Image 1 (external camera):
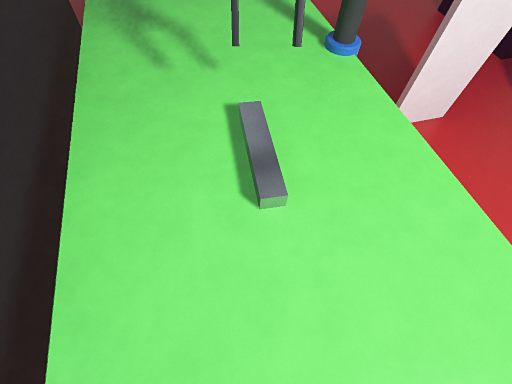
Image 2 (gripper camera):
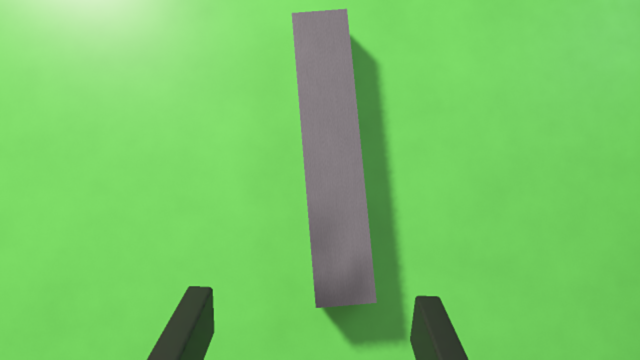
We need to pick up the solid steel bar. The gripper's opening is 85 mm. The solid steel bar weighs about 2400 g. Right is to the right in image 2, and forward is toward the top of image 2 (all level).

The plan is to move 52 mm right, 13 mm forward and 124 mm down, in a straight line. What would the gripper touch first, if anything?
The solid steel bar

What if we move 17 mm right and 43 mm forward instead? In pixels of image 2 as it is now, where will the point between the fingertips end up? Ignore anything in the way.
(352, 214)

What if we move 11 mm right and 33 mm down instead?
(336, 302)

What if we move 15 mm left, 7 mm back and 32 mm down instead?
(284, 317)

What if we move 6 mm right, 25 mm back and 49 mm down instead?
(324, 345)
